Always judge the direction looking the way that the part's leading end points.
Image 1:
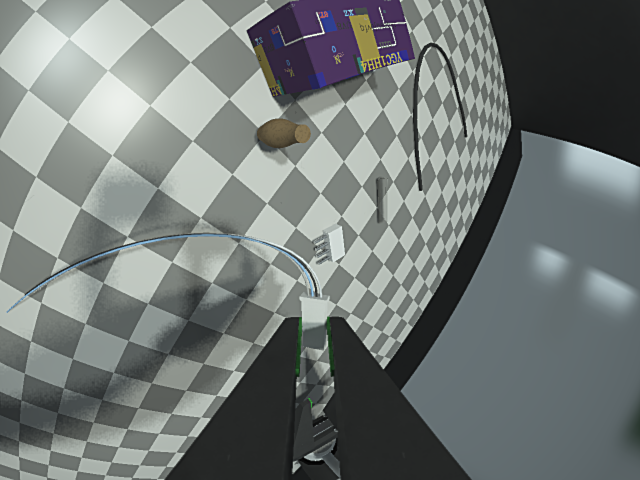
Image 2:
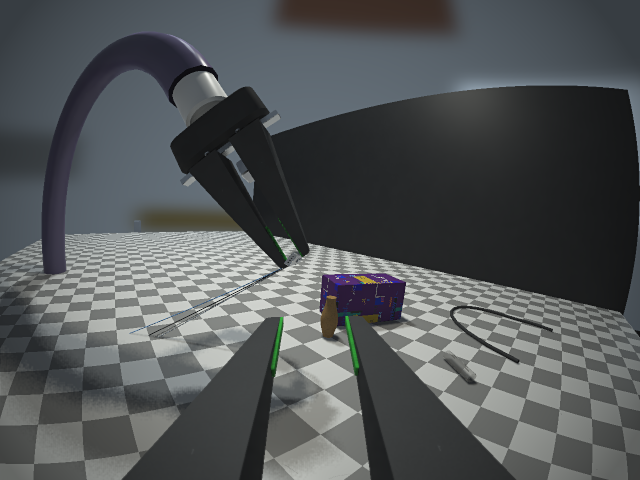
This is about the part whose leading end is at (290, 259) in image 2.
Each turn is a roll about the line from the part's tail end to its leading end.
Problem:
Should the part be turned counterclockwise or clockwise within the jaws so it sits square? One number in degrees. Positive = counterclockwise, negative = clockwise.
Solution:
+17.9
